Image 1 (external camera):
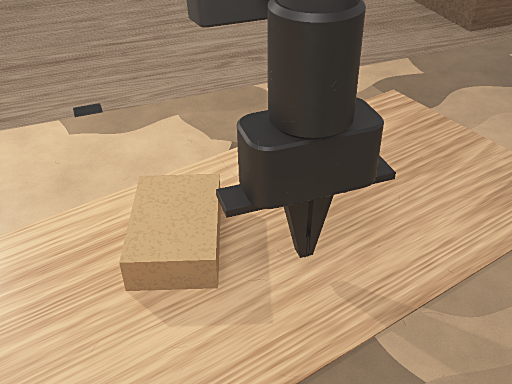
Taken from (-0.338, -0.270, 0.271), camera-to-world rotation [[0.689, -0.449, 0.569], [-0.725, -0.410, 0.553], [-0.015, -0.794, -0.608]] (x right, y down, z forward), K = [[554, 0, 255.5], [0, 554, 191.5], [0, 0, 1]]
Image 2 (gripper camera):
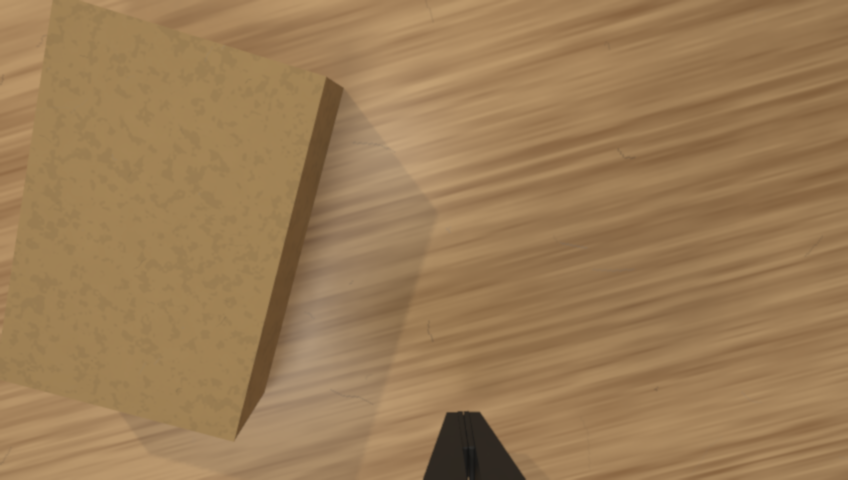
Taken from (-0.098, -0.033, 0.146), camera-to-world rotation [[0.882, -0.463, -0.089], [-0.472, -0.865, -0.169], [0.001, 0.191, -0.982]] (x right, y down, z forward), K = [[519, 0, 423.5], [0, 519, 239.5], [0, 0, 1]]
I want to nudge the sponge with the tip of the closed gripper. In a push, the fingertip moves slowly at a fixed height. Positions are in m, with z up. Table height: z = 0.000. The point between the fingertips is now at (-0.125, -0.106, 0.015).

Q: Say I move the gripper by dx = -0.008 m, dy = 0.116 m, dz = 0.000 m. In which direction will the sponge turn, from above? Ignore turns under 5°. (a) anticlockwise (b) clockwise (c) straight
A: a

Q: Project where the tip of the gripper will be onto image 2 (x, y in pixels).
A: (210, 49)

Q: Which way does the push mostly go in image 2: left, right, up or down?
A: up

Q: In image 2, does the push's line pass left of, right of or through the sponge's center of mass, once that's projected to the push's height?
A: Right of it

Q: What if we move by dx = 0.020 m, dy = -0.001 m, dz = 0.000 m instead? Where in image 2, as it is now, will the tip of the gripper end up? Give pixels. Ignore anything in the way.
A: (530, 397)
